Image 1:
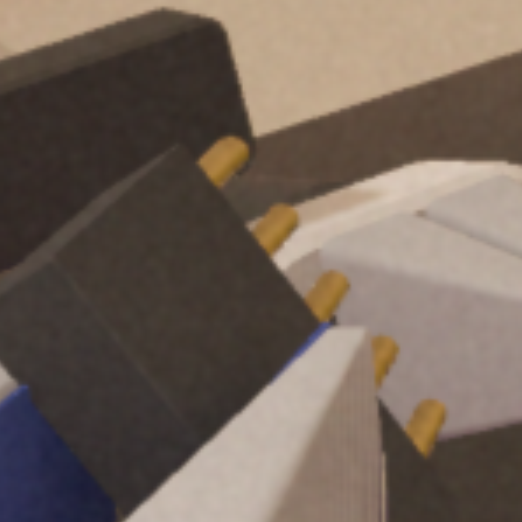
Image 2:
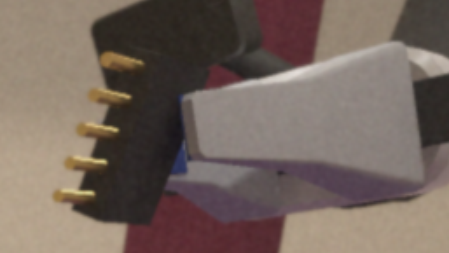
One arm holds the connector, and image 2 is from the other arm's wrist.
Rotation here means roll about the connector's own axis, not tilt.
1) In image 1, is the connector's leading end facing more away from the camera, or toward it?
away

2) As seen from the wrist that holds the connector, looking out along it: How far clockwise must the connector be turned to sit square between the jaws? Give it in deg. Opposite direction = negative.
30

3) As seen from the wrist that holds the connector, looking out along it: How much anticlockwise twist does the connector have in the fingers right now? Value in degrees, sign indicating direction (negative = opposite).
30
